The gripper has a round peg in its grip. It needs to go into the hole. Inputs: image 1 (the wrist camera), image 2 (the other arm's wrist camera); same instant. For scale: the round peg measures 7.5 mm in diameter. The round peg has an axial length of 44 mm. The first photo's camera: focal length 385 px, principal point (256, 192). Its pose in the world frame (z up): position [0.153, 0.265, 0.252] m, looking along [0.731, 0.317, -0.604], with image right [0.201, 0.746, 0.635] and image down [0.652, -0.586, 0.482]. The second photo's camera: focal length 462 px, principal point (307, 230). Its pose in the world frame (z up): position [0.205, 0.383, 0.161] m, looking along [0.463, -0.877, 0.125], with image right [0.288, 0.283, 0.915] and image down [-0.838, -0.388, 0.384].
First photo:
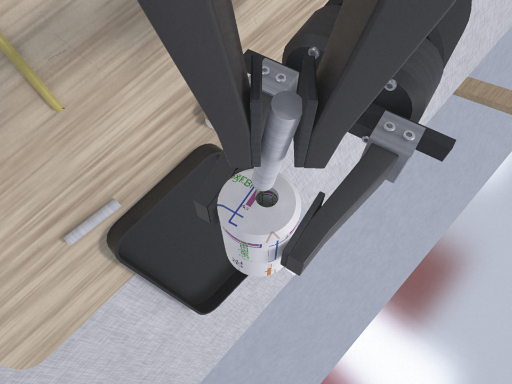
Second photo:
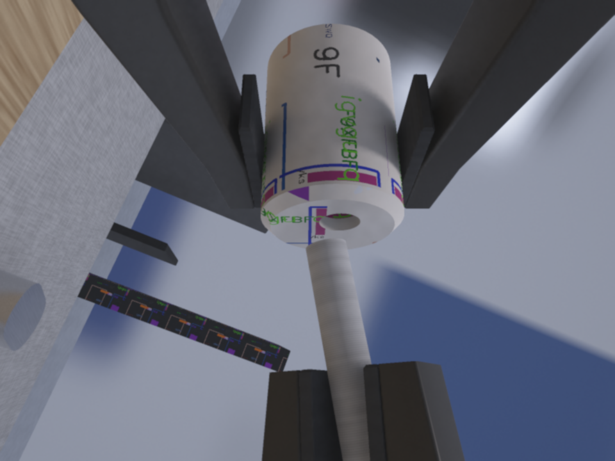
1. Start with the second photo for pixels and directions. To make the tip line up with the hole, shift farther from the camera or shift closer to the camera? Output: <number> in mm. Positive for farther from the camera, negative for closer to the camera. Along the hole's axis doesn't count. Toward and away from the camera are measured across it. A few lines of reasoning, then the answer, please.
The second photo: tip at (325, 245), hole at (339, 222)
The first photo: tip at (262, 180), hole at (266, 196)
Let g be the gap along the axis, d the offset away from the second photo's camera, and s the offset to the right in the second photo
s ≈ -2.7 mm
In the second photo it looks 4.2 mm out along the axis: 0.91 g + 0.42 d + 0.01 s = 4.2
In the first photo it looks 5.3 mm out along the axis: 0.47 g - 0.8 d - 0.37 s = 5.3
Solving: g = 5.6 mm, d = -2.1 mm
So: 2.1

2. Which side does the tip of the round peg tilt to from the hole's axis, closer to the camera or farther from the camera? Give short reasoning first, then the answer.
If it were straight, the round peg would be seen about 68° from end-on
It's seen about 72° from end-on
Its tail end leans 72 - 68 = 4° farther from the camera, so its tip points closer to the camera
So: closer

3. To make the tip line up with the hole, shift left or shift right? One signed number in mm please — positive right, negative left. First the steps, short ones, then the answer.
Tip at (325, 245), hole at (339, 222)
Gap along the axis ≈ 5.6 mm
Pushed straight in, it lands at (325, 218)
Its miss has a component of 14.3 px left
Scale that way ≈ 5.26 px/mm
Offset = 14.3 / 5.26 = 2.7 mm
So: 2.7
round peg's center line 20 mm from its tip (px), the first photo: (271, 153)
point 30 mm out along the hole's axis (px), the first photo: (269, 144)
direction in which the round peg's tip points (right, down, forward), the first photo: [-0.11, 0.35, 0.93]
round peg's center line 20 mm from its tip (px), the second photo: (347, 356)
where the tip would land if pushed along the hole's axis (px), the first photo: (262, 188)
